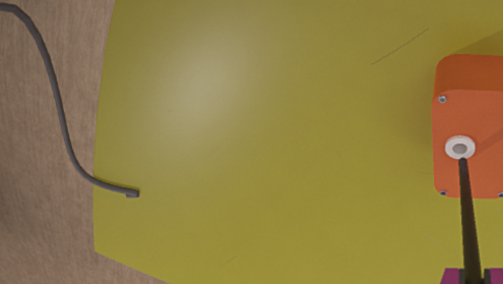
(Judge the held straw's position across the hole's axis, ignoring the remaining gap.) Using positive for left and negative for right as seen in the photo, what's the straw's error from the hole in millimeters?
-1.7 mm
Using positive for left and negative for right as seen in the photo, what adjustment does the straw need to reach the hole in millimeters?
+1.7 mm
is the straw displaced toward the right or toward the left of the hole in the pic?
toward the right
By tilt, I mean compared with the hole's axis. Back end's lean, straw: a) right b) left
a
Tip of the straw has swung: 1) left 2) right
1
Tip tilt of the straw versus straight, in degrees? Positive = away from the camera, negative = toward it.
+31.3°
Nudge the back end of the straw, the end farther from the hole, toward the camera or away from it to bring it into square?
Away from it
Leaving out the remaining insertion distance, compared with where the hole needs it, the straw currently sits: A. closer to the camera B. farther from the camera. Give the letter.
B
